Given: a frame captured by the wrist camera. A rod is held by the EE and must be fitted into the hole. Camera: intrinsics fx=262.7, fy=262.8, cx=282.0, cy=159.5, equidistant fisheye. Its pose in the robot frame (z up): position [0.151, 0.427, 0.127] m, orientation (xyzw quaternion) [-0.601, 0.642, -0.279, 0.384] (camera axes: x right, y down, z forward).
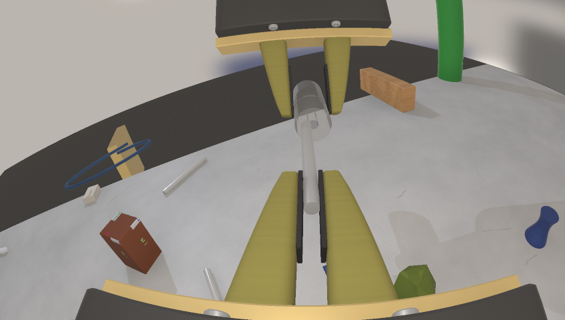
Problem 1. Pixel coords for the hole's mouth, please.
(313, 125)
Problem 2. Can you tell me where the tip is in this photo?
(305, 125)
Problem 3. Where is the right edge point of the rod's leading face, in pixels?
(310, 124)
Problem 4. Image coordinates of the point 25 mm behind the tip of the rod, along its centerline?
(308, 151)
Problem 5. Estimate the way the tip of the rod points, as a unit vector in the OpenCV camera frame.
[0.05, -0.52, 0.85]
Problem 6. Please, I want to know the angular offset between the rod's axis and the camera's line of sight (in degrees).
24°
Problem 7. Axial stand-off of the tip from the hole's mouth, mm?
9.1 mm
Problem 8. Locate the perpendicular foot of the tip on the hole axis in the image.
(314, 134)
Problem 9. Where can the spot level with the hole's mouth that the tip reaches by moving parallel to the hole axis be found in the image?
(304, 116)
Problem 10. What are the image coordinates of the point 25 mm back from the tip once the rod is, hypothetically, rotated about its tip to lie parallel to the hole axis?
(309, 155)
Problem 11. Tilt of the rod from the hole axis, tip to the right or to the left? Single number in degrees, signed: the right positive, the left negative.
+1
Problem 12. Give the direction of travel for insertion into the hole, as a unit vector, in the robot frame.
[1.00, 0.00, 0.01]
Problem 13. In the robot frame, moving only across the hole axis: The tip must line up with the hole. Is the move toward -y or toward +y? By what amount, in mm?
-y, 3.7 mm
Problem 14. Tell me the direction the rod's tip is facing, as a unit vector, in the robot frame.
[1.00, -0.02, -0.05]
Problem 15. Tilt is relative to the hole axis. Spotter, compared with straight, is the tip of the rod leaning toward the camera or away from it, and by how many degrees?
Away from the camera, 4°
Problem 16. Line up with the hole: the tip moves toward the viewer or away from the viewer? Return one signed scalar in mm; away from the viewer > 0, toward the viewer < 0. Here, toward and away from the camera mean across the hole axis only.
+5.3
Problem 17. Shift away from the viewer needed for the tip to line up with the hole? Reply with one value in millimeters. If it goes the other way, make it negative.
+5.3
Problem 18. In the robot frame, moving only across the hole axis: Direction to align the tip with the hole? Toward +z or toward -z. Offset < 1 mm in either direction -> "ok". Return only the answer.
-z
